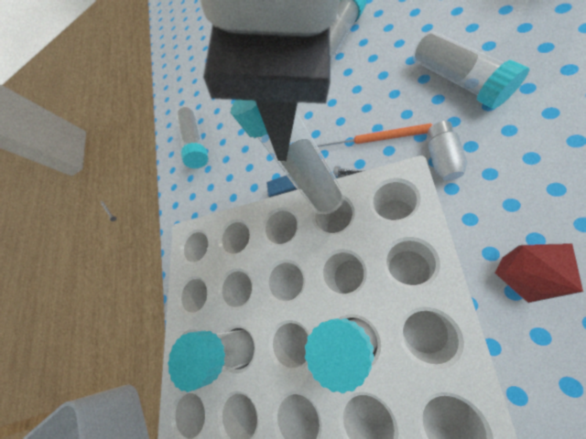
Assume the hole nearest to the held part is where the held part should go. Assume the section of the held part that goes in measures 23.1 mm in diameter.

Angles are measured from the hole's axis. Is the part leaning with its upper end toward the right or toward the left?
Its upper end is leaning toward the left.

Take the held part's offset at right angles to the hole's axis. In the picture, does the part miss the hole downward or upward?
It misses upward in the picture.

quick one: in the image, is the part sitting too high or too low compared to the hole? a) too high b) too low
a

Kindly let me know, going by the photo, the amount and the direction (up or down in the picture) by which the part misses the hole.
Up, 5 mm

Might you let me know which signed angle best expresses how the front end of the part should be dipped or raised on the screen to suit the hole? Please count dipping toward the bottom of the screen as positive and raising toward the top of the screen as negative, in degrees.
-18°
